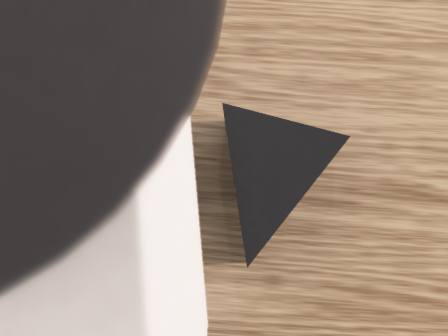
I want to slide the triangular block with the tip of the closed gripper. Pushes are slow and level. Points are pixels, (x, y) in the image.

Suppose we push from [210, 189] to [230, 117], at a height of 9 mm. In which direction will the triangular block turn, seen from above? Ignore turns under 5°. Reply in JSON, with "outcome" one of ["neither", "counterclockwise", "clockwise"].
{"outcome": "clockwise"}
